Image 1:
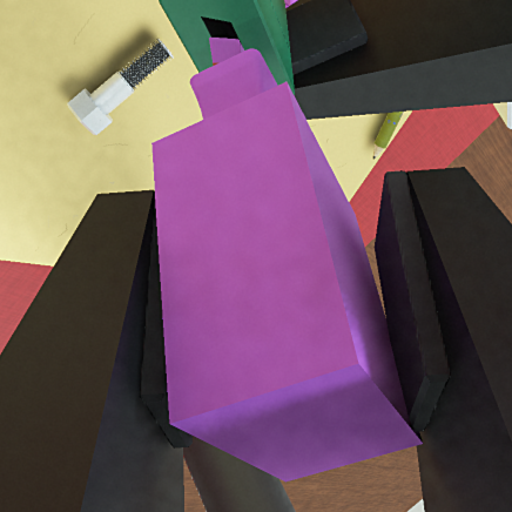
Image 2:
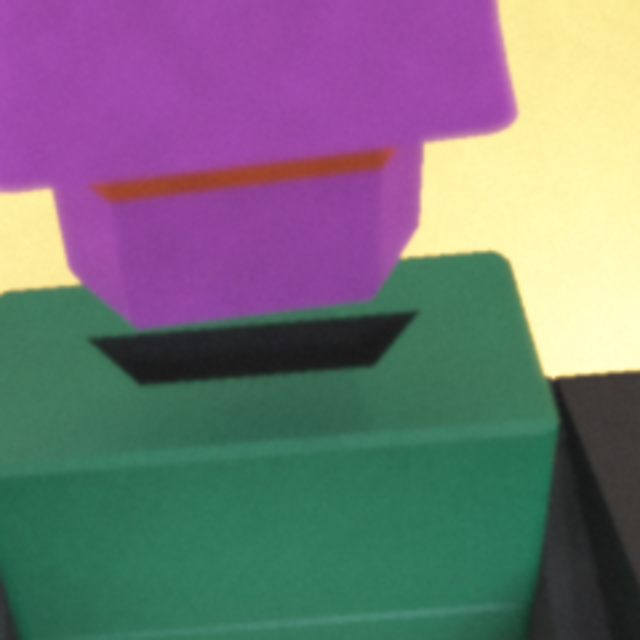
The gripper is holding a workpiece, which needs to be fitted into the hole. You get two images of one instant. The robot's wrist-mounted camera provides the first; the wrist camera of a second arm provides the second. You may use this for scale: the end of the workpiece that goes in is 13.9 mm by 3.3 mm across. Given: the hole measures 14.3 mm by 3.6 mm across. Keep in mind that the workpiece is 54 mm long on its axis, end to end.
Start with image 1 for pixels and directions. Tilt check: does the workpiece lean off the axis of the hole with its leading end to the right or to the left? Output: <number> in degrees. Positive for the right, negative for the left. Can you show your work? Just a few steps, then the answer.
Leading end at [242, 68]
50 mm back along its center line: [306, 392]
If it were straight, that would be at [257, 404]
The difference has a component of 48.6 px to the right
At about 10.09 px/mm, that's 48.6 / 10.09 = 4.8 mm
Its tail end leans asin(4.8 / 50) = 6° that way, so its leading end points to the left
=> -6

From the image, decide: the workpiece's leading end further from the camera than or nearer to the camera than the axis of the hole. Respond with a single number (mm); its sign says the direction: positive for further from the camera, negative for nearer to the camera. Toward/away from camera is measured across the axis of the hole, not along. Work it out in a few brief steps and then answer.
Image 1: leading end at [242, 68], hole at [232, 52]
Image 2: leading end at [250, 286], hole at [254, 349]
Let g be the gap along the axis, d the offset away from image 1's camera, and s the offset to the right in image 1
s ≈ 1.3 mm
In image 1 it looks 2.1 mm out along the axis: 0.62 g + 0.79 d - 0.01 s = 2.1
In image 2 it looks 0.0 mm across the axis (right is positive): -0.94 d - 0.35 s = 0.0
Solving: g = 4.0 mm, d = -0.5 mm
=> -0.5

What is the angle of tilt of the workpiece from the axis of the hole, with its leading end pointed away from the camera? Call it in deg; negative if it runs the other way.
2

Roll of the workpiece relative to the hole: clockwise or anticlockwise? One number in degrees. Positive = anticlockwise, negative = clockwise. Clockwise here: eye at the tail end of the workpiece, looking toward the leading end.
4
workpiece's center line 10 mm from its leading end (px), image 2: [232, 46]
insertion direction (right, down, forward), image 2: [0.07, 0.66, 0.75]
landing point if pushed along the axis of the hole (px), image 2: [256, 370]
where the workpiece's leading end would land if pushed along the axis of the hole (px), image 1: [241, 49]
